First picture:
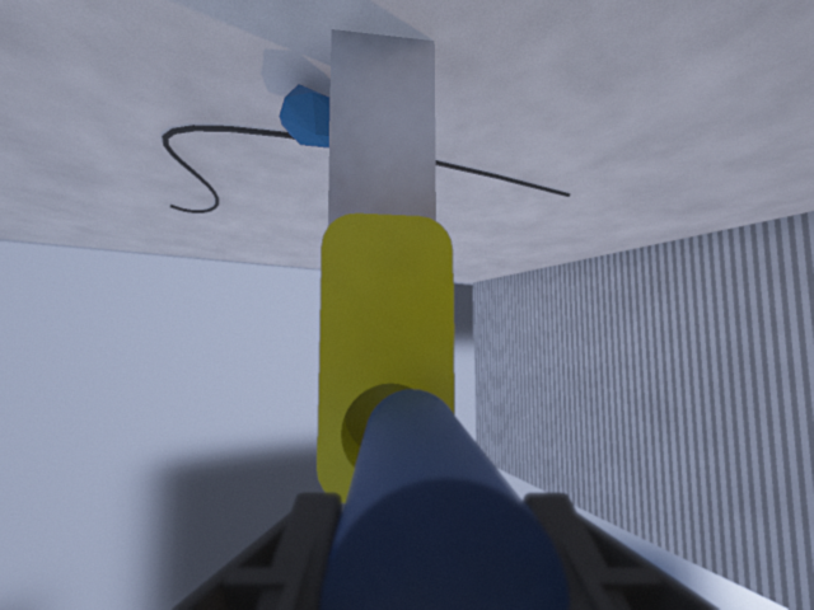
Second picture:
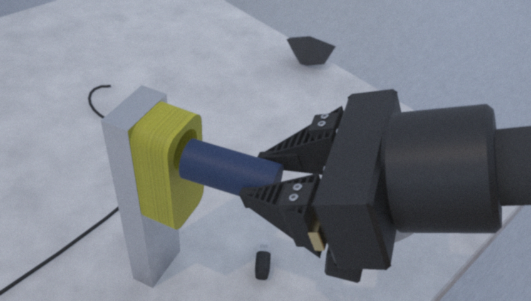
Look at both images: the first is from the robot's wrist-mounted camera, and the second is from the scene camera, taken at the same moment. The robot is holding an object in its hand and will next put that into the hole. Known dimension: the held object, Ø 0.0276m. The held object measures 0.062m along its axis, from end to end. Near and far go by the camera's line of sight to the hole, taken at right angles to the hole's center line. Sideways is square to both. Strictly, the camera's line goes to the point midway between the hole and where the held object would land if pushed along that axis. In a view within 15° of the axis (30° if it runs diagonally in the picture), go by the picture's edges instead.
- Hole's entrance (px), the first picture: (389, 432)
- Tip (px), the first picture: (412, 436)
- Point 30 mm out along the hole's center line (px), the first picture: (401, 471)
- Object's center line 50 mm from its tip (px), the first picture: (433, 541)
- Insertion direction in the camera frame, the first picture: [-0.13, 0.08, 0.99]
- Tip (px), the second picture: (188, 158)
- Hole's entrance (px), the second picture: (185, 149)
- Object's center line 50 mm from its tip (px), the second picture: (259, 180)
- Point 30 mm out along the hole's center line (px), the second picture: (224, 164)
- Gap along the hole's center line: 6 mm
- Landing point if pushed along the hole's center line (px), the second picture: (180, 155)
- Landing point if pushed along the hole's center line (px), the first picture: (409, 430)

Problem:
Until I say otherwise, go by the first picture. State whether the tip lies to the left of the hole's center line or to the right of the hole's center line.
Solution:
Right

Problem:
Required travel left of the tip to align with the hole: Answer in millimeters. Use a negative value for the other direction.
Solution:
+6

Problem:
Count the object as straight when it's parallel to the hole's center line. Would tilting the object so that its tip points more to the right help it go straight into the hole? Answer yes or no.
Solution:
no

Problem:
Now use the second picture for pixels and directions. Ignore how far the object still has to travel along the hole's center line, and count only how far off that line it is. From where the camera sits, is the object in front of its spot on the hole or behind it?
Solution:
in front

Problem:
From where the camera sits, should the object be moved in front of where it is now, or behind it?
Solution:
behind

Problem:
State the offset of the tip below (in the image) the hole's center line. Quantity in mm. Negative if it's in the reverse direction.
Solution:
+5
